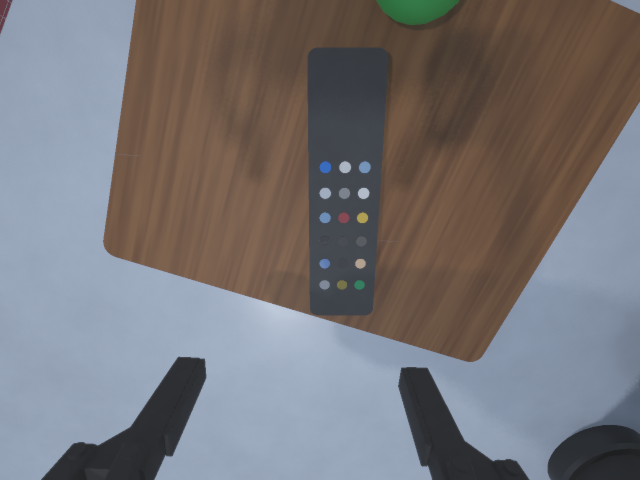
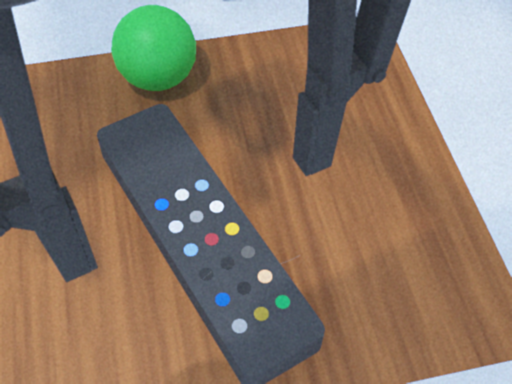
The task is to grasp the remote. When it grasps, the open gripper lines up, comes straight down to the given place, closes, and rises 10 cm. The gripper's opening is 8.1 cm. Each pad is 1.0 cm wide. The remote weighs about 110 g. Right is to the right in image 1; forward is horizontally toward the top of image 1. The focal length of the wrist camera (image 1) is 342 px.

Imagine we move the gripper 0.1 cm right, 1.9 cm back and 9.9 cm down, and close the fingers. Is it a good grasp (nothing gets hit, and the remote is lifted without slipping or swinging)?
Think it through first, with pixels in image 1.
Open fingertips: [254, 292] and [368, 298]
Their height above the table: 1.4 cm
Way in: a finger hits the remote at [368, 306].
Answer: No

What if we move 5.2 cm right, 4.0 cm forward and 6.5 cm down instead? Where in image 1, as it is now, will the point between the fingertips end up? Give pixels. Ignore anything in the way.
[401, 233]

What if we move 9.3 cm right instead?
[525, 372]

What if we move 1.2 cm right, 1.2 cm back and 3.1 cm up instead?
[332, 462]

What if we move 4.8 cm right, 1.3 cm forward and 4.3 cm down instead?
[399, 294]
